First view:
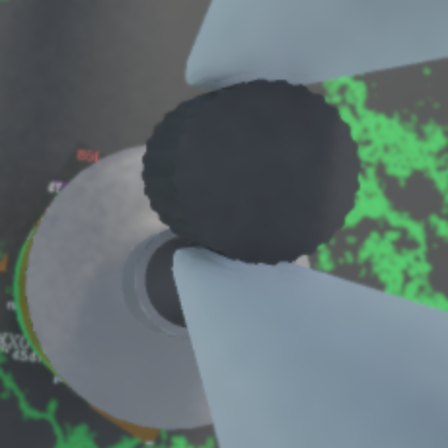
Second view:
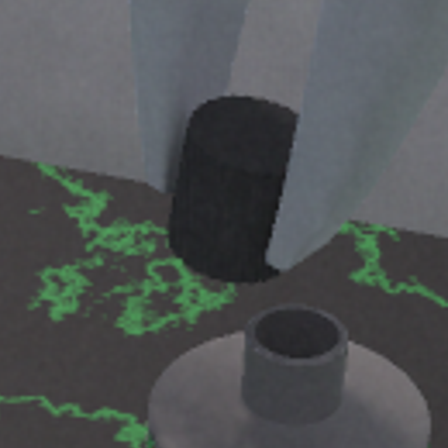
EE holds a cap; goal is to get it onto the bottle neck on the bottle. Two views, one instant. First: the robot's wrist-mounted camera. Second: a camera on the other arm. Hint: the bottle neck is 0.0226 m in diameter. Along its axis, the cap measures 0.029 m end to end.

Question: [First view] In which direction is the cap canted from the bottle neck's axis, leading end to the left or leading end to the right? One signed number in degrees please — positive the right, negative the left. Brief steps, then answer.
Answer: Leading end at (218, 169)
20 mm back along its center line: (249, 171)
If it were straight, that would be at (251, 150)
The difference has a component of 1.9 px to the left
At about 6.23 px/mm, that's 1.9 / 6.23 = 0.3 mm
Its tail end leans asin(0.3 / 20) = 1° that way, so its leading end points to the right
Answer: 1
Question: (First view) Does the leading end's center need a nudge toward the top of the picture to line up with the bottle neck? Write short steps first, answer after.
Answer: Leading end at (218, 169), bottle neck at (191, 281)
Gap along the axis ≈ 14.3 mm
Pushed straight on, it lands at (198, 180)
Its miss has a component of 100.2 px toward the top of the picture
Scale that way ≈ 5.03 px/mm
Offset = 100.2 / 5.03 = 19.9 mm
Answer: No
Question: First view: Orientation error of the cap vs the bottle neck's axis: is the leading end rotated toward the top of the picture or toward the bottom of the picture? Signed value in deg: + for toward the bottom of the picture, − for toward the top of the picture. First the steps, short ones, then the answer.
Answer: Leading end at (218, 169)
20 mm back along its center line: (249, 171)
If it were straight, that would be at (251, 150)
The difference has a component of 20.7 px toward the bottom of the picture
At about 6.15 px/mm, that's 20.7 / 6.15 = 3.4 mm
Its tail end leans asin(3.4 / 20) = 10° that way, so its leading end points toward the top of the picture
Answer: -10
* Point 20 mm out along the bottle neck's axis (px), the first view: (219, 278)
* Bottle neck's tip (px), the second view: (297, 332)
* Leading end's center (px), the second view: (230, 241)
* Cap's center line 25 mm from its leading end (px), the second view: (252, 149)
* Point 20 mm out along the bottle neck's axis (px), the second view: (304, 254)
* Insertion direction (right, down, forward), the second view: [-0.08, 0.86, 0.50]
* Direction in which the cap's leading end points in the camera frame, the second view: [-0.21, 0.79, 0.58]
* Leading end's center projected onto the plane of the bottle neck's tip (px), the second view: (227, 296)
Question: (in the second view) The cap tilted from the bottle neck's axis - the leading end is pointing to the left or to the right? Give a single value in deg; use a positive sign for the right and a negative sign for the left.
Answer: -8
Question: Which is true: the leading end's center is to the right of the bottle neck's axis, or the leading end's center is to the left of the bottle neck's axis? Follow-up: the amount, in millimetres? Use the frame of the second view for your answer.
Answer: Left, 15.9 mm
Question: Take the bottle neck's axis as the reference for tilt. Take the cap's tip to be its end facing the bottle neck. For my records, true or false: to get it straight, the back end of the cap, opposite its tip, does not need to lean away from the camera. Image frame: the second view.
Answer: False
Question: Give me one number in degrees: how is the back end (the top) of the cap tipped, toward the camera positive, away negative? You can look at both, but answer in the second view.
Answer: +6°
